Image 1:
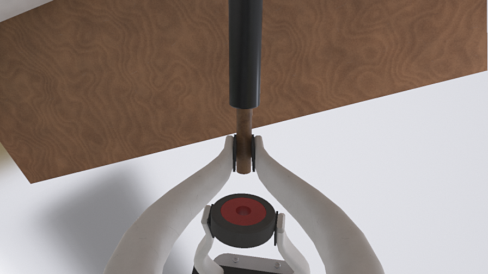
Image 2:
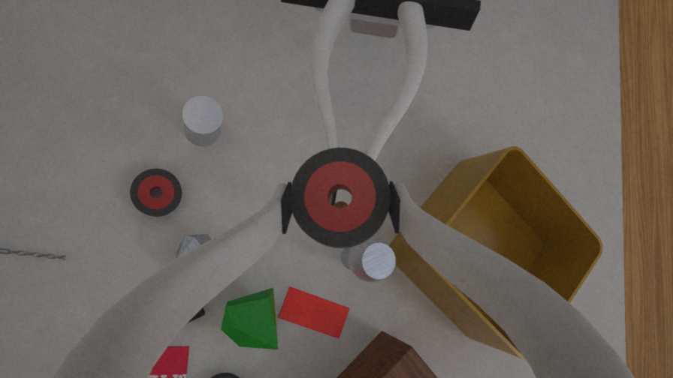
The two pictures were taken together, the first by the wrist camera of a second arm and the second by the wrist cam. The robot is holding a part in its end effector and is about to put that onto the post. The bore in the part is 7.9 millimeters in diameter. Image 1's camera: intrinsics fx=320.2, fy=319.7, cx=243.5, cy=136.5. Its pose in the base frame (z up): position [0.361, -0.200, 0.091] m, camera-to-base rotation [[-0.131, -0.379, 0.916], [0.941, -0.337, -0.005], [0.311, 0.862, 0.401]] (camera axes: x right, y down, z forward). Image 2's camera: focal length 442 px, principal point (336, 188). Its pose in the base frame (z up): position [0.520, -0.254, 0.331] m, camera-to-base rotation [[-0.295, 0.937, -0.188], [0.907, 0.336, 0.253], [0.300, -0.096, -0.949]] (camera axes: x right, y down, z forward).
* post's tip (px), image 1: (243, 170)
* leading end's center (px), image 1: (243, 210)
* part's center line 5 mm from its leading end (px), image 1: (242, 218)
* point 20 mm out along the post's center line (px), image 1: (243, 206)
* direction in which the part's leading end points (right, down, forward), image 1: [0.05, -0.92, -0.40]
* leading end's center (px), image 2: (341, 200)
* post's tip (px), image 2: (340, 209)
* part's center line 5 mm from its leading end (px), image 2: (340, 198)
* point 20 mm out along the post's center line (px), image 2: (340, 201)
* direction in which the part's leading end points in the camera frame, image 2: [0.05, 0.19, 0.98]
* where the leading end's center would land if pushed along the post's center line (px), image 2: (341, 210)
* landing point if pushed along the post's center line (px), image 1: (243, 170)

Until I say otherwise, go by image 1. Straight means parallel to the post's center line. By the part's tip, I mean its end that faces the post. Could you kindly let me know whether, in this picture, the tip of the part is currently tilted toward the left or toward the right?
The tip is tilted toward the right.

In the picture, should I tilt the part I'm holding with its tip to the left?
Yes

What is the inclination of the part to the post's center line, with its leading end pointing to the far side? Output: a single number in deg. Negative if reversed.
-1

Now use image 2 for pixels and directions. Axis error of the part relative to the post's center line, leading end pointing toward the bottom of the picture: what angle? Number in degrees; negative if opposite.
-1

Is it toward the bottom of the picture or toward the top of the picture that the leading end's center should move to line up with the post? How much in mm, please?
up, 0.3 mm
